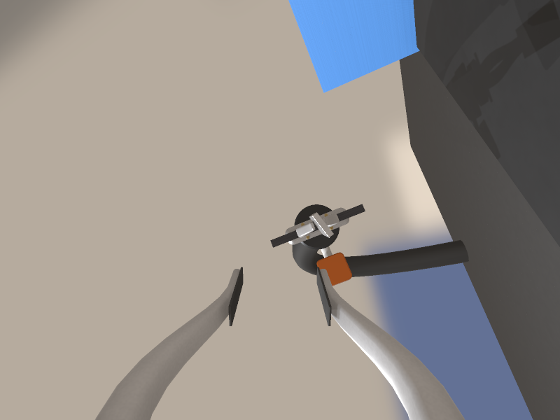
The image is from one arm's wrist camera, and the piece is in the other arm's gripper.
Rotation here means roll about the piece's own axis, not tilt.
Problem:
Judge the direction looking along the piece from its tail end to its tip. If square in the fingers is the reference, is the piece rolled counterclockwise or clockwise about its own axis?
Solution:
clockwise

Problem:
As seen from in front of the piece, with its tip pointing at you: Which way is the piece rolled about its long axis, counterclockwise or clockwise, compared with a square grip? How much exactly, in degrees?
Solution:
counterclockwise, 16°

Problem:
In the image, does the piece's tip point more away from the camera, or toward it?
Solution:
toward

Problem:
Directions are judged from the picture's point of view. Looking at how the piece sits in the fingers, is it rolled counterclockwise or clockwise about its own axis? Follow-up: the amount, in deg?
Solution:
counterclockwise, 16°

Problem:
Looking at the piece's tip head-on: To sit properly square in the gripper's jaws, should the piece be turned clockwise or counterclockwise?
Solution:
clockwise
